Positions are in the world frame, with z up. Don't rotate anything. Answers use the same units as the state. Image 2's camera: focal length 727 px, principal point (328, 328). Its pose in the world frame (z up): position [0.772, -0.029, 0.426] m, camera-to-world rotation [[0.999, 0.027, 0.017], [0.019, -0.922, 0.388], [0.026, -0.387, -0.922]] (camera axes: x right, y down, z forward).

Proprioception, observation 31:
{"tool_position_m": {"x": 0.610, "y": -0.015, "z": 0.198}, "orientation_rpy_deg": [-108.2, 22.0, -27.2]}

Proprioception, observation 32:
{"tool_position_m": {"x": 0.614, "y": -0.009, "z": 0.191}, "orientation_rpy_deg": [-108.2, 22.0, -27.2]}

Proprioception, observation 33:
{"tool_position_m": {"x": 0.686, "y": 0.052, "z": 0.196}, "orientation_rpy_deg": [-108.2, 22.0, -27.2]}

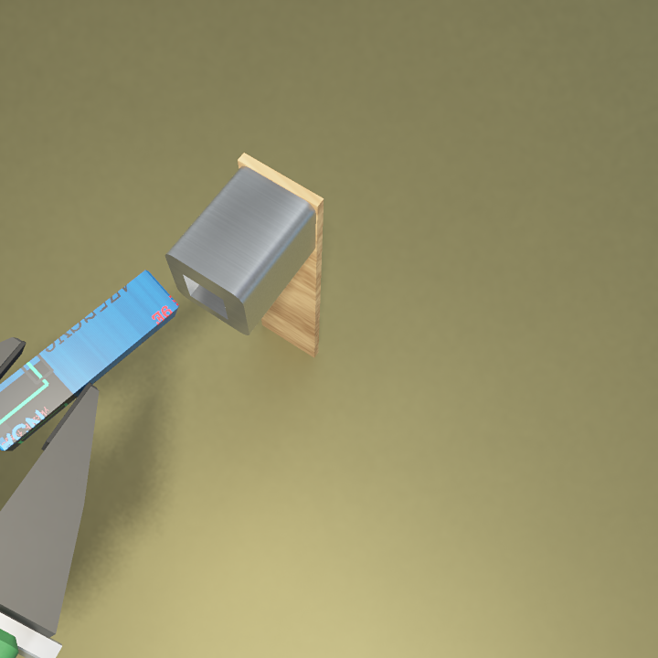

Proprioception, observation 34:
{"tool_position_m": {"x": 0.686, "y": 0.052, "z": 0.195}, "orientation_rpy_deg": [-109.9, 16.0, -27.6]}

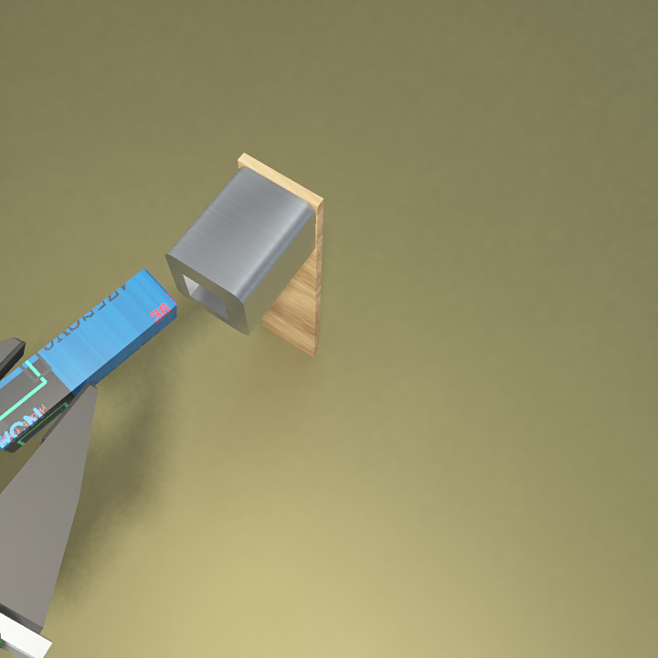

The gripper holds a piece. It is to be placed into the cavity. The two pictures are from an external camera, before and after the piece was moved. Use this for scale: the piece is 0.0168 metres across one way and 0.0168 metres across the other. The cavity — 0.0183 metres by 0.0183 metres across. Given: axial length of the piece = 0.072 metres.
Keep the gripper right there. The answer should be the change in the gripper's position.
{"x": 0.000, "y": 0.000, "z": 0.000}
